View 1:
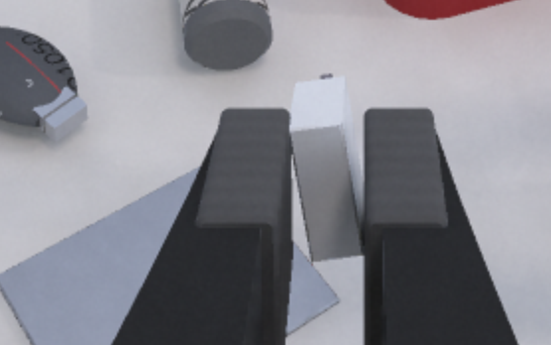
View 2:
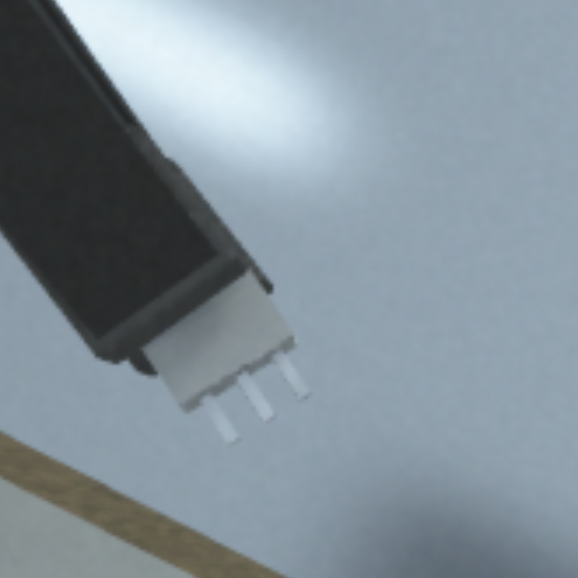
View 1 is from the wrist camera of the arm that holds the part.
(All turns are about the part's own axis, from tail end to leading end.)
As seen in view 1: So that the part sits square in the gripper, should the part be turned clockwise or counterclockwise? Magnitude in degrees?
clockwise, 9°
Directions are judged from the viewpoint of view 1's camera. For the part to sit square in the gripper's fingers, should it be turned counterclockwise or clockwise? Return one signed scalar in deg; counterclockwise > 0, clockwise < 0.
-9
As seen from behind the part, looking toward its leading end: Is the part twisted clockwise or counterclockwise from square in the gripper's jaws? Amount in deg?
counterclockwise, 9°
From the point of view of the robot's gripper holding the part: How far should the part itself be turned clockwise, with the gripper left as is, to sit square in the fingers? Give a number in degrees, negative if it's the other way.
9
